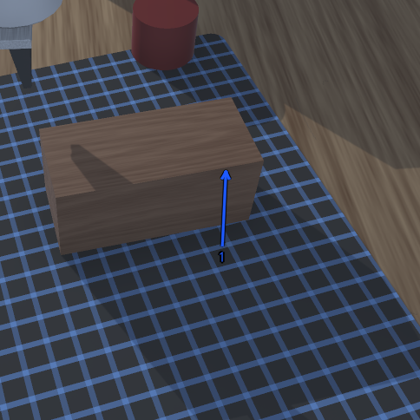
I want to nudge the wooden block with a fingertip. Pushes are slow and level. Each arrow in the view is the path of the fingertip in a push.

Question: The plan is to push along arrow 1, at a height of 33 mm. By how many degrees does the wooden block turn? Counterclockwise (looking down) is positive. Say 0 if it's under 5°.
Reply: 27
